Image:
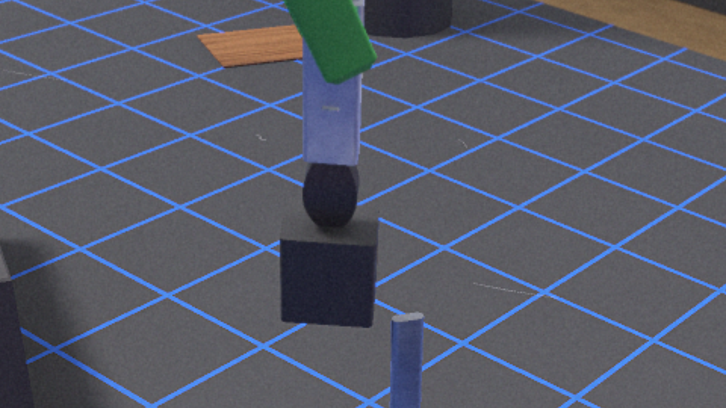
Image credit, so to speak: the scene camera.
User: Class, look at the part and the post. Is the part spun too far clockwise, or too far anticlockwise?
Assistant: clockwise
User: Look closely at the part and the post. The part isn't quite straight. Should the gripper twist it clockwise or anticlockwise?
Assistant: anticlockwise
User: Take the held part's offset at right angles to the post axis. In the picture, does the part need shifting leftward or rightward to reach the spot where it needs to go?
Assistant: It needs shifting rightward.
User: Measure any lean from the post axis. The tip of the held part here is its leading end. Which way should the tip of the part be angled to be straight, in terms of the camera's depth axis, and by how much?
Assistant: Toward the camera, 5.8°
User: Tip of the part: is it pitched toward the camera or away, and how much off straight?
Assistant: Away, 5.8°
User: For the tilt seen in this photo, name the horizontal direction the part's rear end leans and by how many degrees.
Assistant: Right, 1.5°
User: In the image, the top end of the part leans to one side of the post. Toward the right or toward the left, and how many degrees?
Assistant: Toward the right, 1.5°
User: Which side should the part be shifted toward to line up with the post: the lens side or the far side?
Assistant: the far side
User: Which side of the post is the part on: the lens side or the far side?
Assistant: the lens side
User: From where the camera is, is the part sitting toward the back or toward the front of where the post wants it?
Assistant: front
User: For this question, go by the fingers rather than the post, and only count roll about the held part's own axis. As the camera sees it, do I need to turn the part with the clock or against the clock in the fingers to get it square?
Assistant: against
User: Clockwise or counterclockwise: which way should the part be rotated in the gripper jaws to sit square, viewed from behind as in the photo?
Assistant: Counterclockwise
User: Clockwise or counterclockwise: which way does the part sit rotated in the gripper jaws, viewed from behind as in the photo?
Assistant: Clockwise
